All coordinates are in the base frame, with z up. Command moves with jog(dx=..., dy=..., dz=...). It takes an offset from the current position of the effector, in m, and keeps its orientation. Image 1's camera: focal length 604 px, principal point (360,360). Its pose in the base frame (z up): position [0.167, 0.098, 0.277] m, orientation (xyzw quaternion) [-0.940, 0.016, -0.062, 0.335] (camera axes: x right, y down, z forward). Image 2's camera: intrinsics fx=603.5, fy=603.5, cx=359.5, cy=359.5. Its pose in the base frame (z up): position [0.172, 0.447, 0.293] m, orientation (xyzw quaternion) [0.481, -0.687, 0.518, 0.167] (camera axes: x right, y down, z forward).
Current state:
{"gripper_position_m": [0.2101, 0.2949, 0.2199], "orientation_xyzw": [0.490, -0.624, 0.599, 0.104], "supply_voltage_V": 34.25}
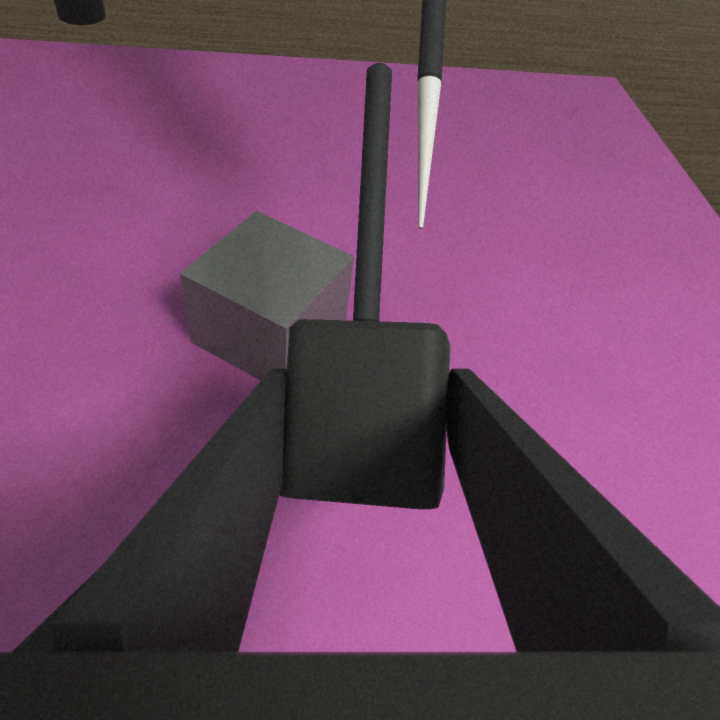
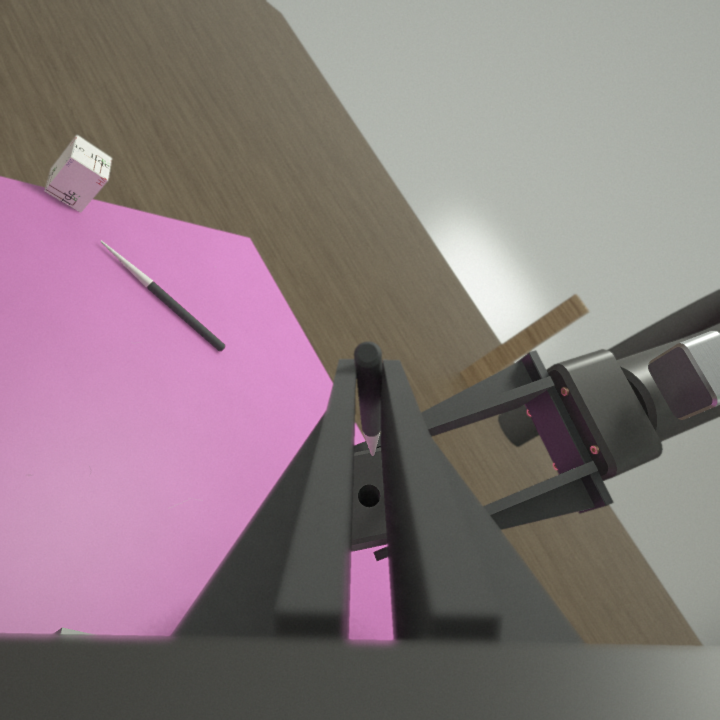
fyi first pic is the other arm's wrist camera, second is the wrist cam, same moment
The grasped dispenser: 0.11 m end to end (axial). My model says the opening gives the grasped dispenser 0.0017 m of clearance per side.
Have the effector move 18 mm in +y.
jog(dx=0.0000, dy=0.0180, dz=0.0000)
